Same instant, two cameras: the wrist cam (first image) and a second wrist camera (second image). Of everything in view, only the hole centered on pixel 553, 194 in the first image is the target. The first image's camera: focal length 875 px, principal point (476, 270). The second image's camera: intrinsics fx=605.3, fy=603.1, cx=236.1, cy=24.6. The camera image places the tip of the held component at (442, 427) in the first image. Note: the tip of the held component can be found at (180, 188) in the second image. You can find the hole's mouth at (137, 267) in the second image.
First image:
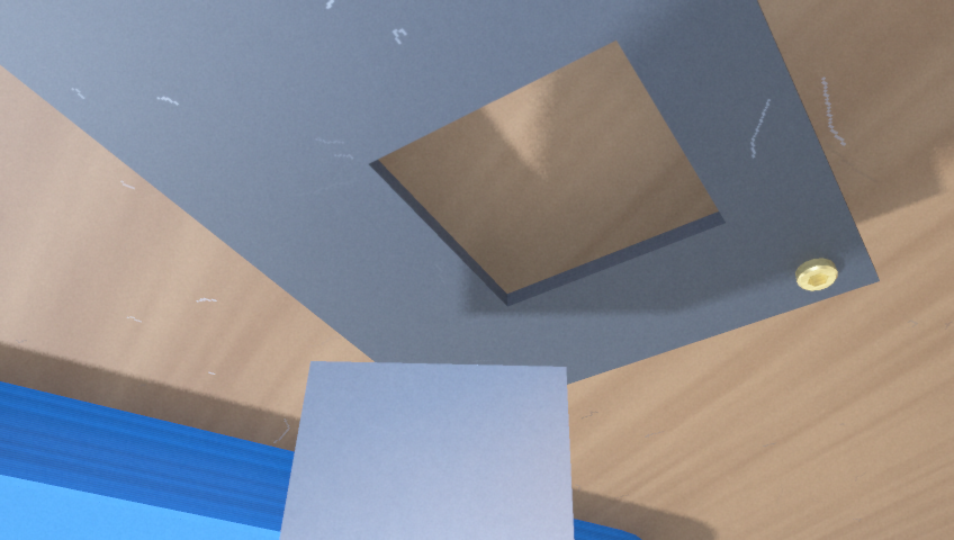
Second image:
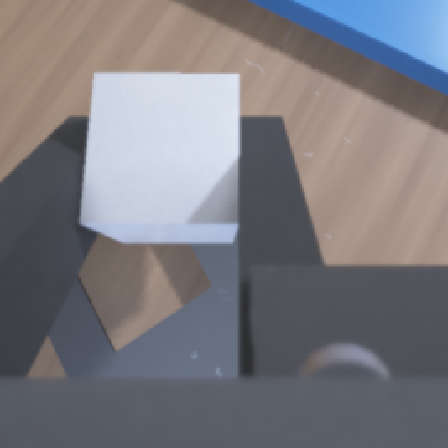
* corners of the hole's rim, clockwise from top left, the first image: (368, 163), (616, 40), (725, 222), (507, 306)
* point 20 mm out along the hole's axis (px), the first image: (567, 364)
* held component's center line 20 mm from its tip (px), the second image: (174, 172)
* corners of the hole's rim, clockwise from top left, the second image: (63, 249), (158, 189), (212, 285), (114, 352)
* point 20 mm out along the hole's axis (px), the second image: (122, 266)
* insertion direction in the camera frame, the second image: [0.00, 0.38, 0.93]
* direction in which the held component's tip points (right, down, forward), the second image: [-0.03, 0.40, 0.92]
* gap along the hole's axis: 17 mm
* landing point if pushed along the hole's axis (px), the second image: (186, 196)
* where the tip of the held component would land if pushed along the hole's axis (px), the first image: (445, 297)
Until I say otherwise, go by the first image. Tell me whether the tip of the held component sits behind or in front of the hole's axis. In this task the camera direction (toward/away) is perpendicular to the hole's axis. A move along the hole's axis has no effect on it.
behind
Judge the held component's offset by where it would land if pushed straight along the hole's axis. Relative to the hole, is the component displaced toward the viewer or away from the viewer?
Away from the viewer
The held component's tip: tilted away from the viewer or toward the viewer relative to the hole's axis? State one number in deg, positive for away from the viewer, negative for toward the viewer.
-1
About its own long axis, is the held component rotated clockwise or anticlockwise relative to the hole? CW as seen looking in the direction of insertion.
clockwise
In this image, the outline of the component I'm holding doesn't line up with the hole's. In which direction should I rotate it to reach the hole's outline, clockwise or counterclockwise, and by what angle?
Counterclockwise, 32°.
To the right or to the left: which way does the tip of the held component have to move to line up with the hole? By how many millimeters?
11 mm right
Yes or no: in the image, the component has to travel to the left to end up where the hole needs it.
No
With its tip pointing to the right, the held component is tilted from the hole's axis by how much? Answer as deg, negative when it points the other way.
+2
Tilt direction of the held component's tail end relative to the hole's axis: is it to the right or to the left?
left
